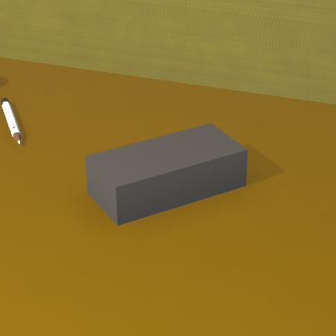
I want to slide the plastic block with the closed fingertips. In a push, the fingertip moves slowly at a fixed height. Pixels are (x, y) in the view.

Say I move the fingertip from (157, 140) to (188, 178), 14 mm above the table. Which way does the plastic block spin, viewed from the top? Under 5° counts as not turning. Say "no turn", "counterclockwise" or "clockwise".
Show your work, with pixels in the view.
In the view, it goes mostly down.
The center of mass is at (167, 171). Projected to the push's height, it's at (167, 177).
The push's line passes right of the center of mass.
Pushing down, right of the center of mass, turns it clockwise.
Answer: clockwise
